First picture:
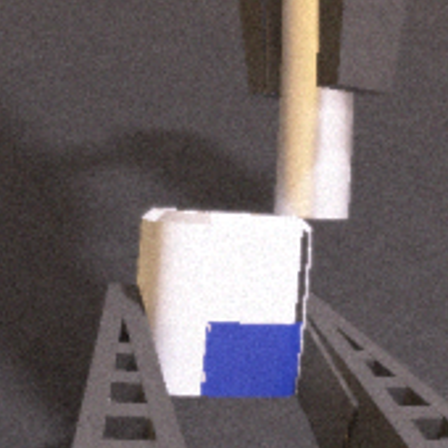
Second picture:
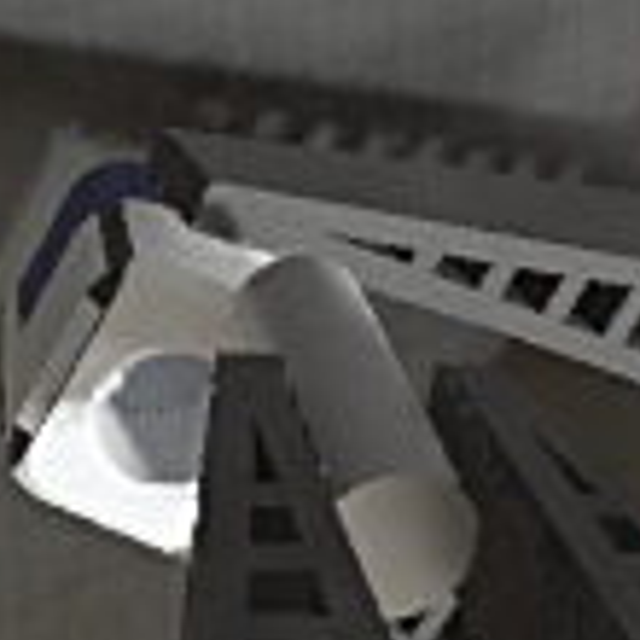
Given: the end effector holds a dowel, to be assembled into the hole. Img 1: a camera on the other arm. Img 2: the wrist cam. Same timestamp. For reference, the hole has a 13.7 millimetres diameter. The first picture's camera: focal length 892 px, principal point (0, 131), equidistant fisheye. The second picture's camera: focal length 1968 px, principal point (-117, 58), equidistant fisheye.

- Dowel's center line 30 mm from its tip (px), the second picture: (371, 489)
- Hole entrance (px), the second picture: (171, 426)
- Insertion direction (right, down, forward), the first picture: [-0.07, 1.00, -0.07]
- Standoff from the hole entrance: 0.4 mm
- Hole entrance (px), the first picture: (221, 213)
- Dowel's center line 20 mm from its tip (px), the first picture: (316, 94)
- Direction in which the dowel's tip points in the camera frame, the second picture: [0.00, -0.31, 0.95]
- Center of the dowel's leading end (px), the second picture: (296, 318)

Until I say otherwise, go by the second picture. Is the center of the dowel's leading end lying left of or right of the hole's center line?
Right

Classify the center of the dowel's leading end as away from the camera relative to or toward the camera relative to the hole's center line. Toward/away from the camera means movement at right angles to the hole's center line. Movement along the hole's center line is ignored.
Toward

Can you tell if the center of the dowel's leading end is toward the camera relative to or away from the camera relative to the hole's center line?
Toward
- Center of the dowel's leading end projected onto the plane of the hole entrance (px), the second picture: (296, 316)
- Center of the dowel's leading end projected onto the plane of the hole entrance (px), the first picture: (310, 218)
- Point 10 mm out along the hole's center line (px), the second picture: (182, 479)
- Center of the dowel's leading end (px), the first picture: (310, 216)

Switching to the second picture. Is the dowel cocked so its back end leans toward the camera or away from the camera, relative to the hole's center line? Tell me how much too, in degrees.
Away, 2.1°

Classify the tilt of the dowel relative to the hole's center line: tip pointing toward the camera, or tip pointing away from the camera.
Toward
